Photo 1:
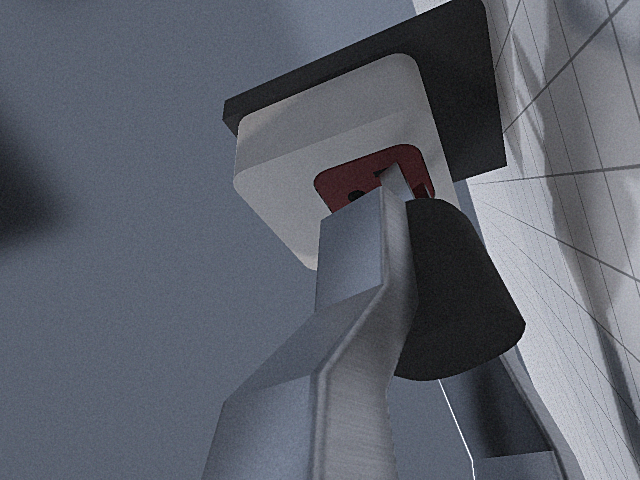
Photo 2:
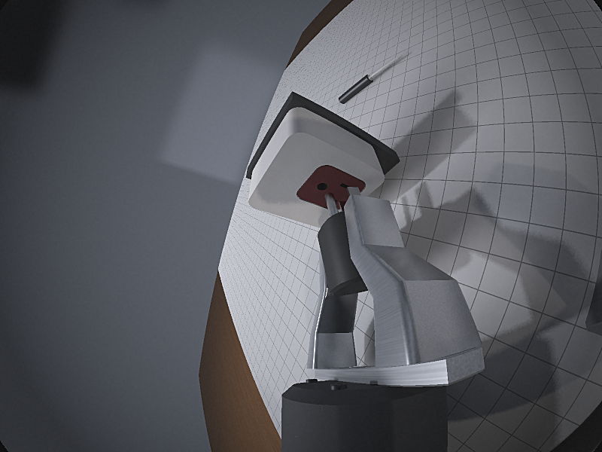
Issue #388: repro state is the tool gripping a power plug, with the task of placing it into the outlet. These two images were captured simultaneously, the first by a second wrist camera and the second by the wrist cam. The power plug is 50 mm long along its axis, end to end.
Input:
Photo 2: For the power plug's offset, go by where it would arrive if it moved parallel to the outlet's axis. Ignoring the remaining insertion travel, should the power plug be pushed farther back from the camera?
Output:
No.
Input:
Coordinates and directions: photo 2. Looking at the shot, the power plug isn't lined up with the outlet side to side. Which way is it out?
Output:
Right
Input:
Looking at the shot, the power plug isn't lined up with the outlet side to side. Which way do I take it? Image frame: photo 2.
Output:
Left
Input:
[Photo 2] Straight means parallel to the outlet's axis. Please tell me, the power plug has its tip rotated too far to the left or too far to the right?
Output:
Too far to the left.
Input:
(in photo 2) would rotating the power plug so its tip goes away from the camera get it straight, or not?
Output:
yes
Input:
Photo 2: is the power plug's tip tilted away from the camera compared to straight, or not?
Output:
no
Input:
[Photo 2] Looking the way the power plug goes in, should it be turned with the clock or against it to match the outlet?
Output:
With it
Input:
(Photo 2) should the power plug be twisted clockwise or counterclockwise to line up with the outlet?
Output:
clockwise
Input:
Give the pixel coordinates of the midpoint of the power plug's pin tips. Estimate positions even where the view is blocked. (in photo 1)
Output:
(387, 190)
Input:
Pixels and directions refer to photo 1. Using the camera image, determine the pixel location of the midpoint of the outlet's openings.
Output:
(375, 190)
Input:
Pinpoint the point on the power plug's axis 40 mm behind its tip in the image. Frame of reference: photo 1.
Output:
(437, 312)
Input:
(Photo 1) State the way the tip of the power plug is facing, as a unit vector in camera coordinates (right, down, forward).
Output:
[-0.19, -0.76, 0.62]
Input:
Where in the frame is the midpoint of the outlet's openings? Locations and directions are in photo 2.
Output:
(331, 190)
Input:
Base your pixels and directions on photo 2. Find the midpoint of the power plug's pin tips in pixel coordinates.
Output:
(339, 194)
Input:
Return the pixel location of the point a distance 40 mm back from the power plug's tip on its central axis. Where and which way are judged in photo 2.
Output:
(359, 266)
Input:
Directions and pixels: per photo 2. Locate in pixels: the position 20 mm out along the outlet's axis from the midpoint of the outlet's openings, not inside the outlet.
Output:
(336, 221)
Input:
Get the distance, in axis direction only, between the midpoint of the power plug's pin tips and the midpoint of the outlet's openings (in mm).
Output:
2.7 mm
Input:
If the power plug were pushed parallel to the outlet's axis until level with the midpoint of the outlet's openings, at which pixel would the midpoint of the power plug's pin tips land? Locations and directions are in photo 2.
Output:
(338, 190)
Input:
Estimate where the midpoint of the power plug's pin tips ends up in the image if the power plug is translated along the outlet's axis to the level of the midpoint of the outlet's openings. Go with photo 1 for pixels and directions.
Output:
(386, 183)
